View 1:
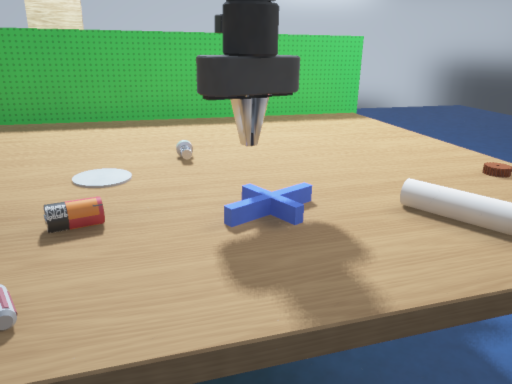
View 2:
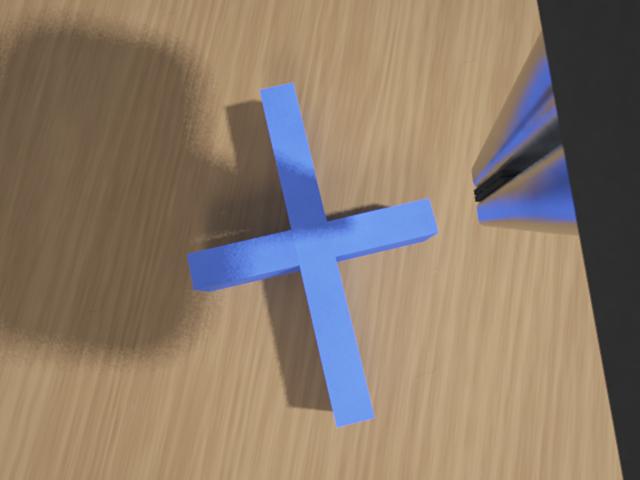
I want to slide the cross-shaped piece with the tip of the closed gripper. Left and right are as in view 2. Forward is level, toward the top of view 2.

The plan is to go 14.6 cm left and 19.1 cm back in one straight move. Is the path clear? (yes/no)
yes
